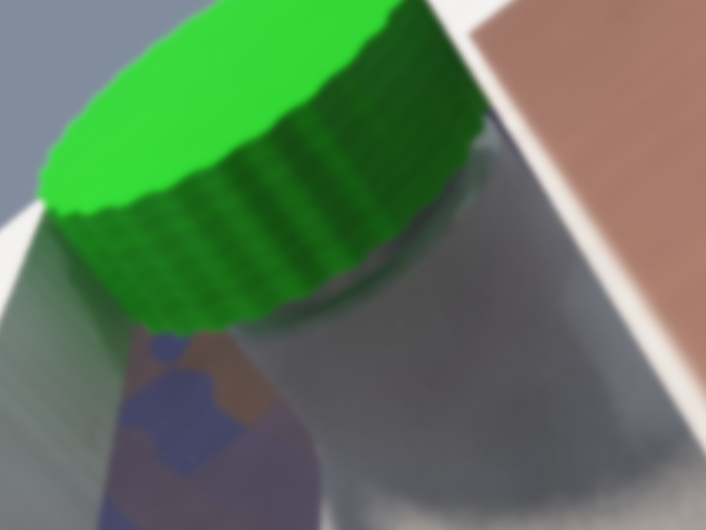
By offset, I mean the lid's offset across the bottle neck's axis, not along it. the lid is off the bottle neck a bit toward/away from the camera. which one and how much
toward, 12 mm
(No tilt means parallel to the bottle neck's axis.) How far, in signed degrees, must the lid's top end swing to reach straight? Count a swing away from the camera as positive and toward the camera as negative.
+4°
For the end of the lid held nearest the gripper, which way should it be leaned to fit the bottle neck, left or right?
left
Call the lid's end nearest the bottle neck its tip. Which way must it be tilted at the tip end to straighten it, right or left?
right
